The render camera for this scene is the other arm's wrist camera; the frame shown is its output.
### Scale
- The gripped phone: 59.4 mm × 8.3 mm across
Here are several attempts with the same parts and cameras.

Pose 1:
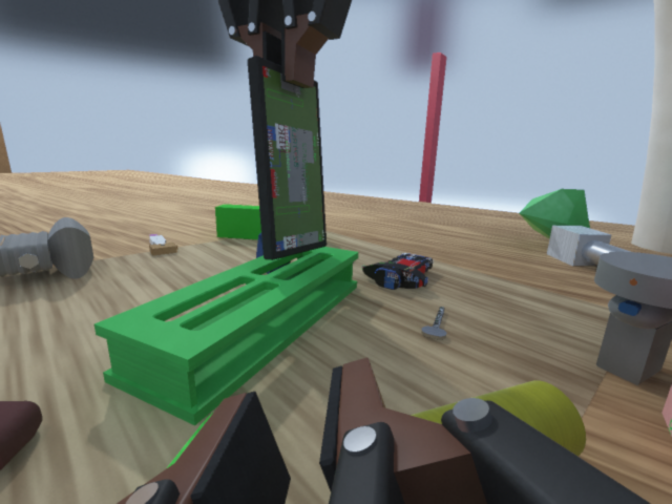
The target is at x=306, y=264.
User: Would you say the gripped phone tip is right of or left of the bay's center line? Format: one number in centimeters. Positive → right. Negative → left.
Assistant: -0.6
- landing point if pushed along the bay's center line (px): x=298, y=262
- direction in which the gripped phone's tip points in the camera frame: [0.05, 0.99, 0.15]

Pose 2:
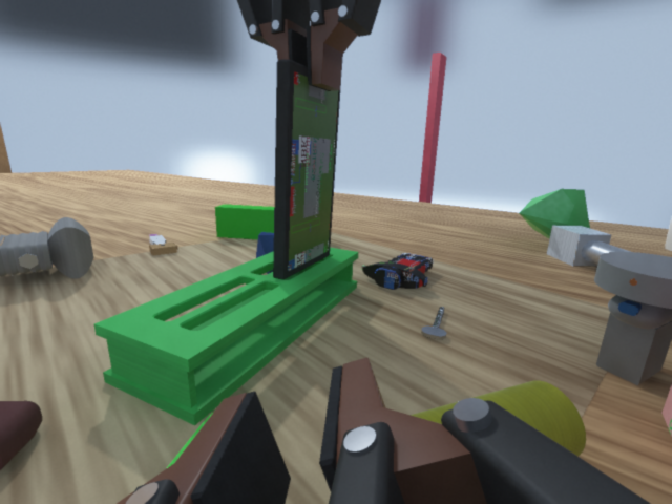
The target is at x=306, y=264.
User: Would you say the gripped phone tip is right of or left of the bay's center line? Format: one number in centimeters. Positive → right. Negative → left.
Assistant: -0.1
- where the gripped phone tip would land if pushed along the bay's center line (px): x=304, y=266
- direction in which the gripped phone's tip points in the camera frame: [-0.07, 0.95, 0.29]

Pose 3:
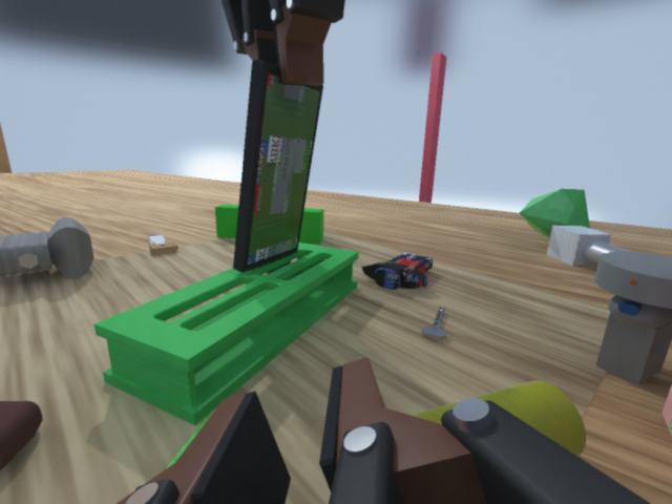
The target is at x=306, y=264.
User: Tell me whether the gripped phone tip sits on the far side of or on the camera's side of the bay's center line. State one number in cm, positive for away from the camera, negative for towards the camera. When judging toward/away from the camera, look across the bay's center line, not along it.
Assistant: 0.7
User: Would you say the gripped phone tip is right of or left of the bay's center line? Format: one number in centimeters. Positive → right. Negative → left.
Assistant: -2.6
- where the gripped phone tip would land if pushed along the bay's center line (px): x=268, y=262
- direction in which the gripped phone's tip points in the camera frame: [-0.18, 0.93, 0.33]

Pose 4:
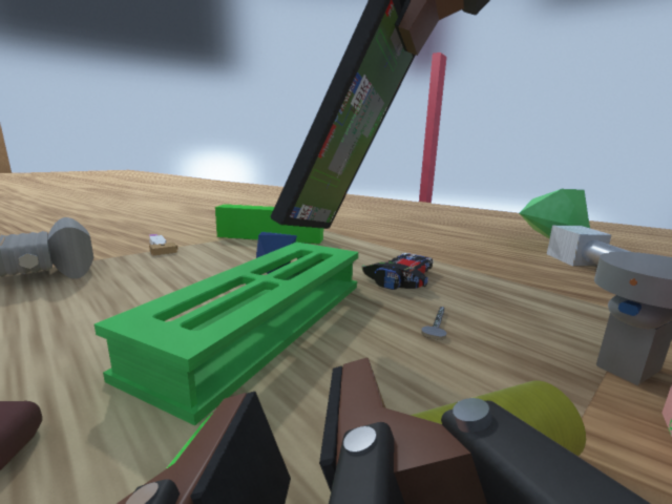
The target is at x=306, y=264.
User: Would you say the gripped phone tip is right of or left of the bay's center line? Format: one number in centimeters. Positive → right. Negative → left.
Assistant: -0.2
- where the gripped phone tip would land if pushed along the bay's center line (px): x=302, y=279
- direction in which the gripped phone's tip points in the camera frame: [-0.44, 0.87, 0.21]

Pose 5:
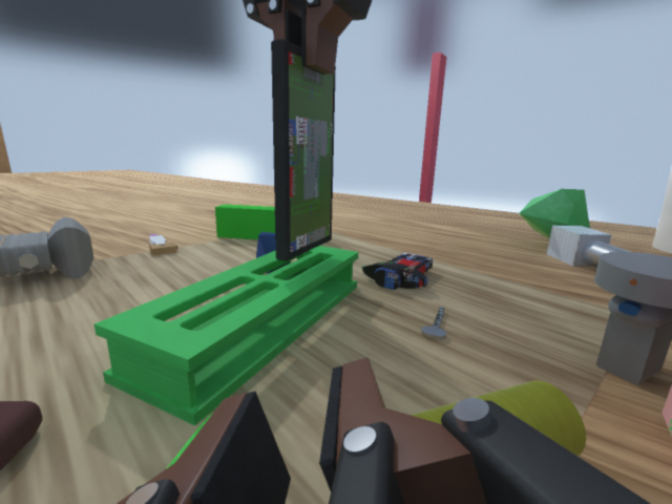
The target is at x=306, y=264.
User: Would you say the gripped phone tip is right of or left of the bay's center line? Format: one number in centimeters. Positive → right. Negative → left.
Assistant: 0.0
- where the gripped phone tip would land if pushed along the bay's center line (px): x=306, y=264
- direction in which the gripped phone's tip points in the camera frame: [-0.03, 0.96, 0.28]

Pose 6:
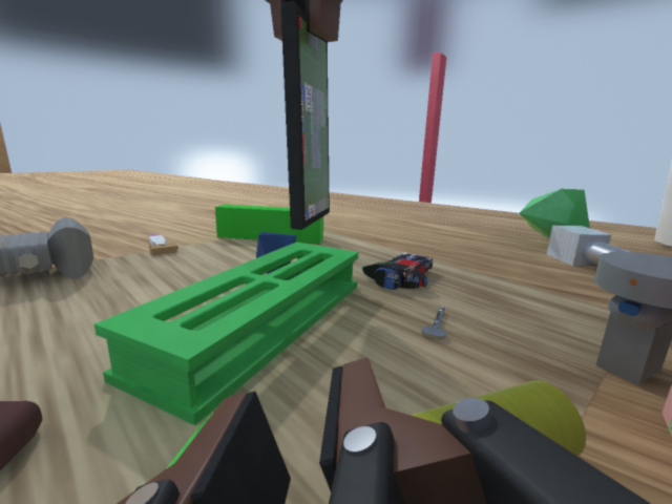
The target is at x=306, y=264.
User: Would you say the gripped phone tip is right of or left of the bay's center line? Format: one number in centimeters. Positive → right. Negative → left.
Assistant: 0.4
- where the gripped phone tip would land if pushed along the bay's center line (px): x=311, y=261
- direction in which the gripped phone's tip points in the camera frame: [0.01, 0.96, 0.28]

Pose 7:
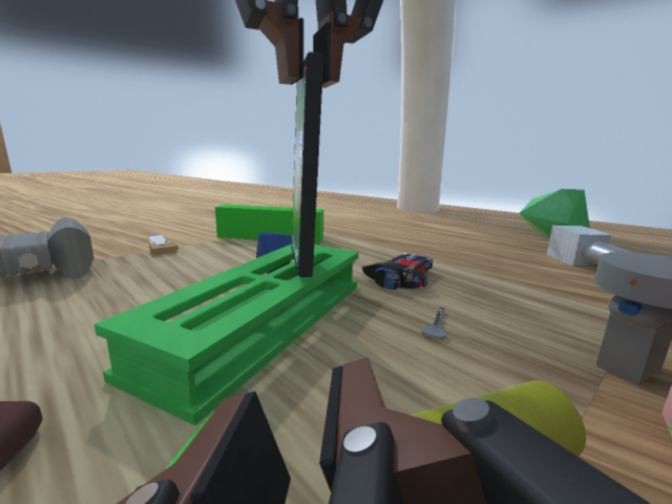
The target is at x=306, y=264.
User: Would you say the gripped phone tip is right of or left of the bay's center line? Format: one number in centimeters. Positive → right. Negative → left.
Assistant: -0.4
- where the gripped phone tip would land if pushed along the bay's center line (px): x=300, y=267
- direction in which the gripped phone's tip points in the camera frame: [-0.07, 0.96, 0.27]

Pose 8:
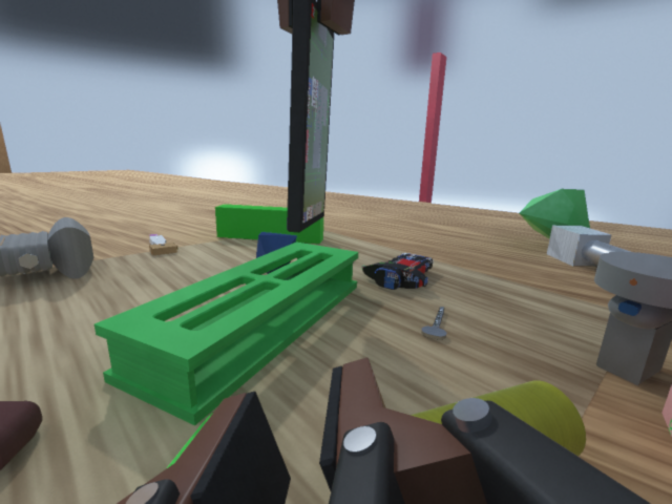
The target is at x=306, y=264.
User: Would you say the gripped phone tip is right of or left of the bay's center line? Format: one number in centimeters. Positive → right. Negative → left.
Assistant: 0.1
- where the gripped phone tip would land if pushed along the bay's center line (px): x=307, y=268
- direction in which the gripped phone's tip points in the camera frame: [-0.06, 0.96, 0.25]
